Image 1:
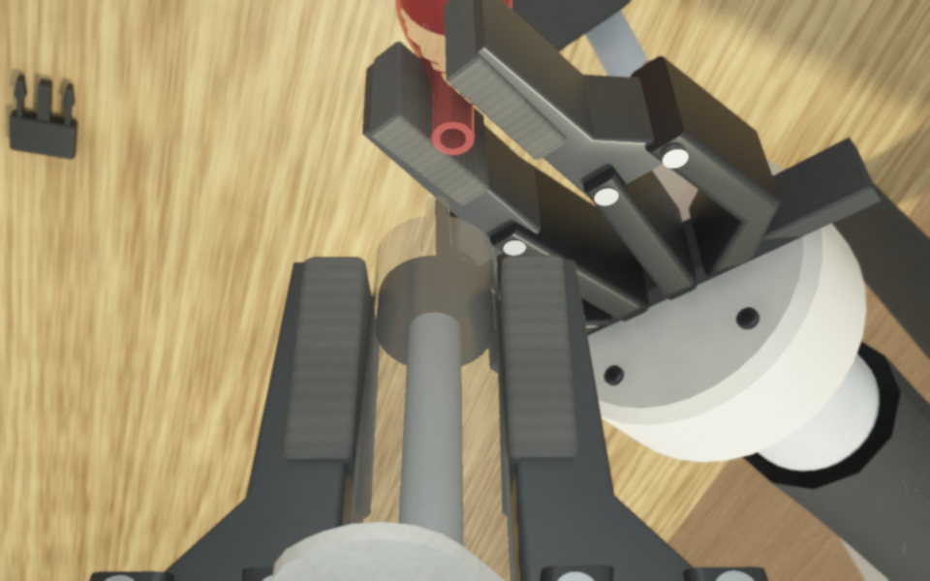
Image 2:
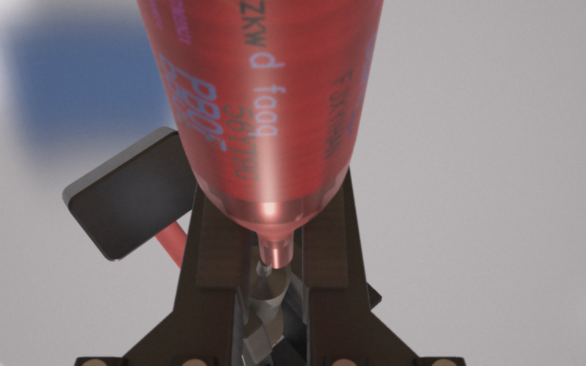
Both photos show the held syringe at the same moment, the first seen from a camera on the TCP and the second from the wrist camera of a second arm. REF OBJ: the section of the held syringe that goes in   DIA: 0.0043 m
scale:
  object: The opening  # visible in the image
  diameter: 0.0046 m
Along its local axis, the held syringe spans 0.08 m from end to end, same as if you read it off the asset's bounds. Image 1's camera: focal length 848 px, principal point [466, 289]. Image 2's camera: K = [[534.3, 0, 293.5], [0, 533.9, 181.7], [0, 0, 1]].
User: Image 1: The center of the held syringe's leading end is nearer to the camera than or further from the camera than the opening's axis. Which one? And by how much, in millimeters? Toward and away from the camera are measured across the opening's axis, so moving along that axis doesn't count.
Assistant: Nearer, 7.8 mm
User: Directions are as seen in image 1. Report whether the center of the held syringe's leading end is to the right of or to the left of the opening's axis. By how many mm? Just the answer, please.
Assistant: Left, 2.3 mm
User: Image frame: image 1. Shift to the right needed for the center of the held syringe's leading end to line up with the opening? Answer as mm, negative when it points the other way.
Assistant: 2.3
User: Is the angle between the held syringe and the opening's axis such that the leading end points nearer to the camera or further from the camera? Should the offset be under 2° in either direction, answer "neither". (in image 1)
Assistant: Further
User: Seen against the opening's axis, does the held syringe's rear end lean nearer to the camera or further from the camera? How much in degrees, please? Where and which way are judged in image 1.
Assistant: Nearer, 8°
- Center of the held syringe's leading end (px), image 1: [437, 205]
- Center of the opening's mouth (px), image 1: [452, 138]
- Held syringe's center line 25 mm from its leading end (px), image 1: [435, 324]
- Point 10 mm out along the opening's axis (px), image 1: [452, 178]
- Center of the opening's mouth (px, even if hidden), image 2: [276, 252]
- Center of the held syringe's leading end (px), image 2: [265, 260]
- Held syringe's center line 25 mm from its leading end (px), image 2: [261, 281]
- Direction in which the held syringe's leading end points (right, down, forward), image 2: [0.10, -0.39, -0.91]
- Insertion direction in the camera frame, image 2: [0.01, -0.49, -0.87]
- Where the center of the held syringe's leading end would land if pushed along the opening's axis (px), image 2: [261, 222]
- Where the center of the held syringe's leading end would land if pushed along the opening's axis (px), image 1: [439, 102]
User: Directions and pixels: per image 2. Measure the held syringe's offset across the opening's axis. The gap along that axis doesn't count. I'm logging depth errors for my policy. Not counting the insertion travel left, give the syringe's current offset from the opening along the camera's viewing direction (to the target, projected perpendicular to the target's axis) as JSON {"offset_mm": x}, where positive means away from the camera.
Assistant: {"offset_mm": 7.7}
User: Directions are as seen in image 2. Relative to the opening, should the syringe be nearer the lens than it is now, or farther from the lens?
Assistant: Nearer
